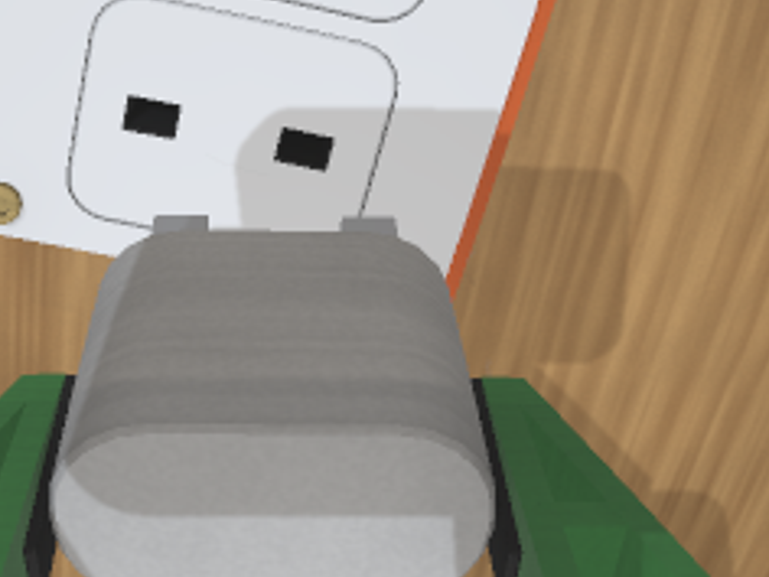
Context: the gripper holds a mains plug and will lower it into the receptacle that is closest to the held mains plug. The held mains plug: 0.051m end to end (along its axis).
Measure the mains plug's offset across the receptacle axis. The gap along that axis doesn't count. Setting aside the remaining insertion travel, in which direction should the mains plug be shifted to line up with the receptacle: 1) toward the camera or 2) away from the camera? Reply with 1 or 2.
1

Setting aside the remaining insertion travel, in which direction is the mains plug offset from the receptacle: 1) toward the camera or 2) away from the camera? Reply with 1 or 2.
2

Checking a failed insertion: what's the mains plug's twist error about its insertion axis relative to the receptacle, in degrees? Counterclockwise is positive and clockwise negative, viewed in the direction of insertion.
12°

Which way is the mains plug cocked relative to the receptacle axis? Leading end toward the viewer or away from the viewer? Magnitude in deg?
Toward, 2°

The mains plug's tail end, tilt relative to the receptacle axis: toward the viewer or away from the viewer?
Away

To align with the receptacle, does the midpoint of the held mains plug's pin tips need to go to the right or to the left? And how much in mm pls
Left, 7.0 mm

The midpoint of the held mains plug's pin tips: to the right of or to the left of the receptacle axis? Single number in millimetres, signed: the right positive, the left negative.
7.0

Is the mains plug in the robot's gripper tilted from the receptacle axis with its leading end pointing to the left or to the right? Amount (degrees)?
Left, 1°

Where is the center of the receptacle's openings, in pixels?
(228, 133)

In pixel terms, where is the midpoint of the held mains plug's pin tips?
(274, 228)

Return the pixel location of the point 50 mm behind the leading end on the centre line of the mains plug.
(272, 514)

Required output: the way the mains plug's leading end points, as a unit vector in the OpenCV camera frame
[-0.01, -0.60, 0.80]

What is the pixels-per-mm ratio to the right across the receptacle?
7.1

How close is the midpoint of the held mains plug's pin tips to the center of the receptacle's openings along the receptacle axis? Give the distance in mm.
28.1 mm

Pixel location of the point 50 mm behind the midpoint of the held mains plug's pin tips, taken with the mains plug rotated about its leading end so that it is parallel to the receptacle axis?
(268, 494)

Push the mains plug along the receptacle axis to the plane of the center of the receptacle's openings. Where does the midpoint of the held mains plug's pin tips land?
(276, 143)
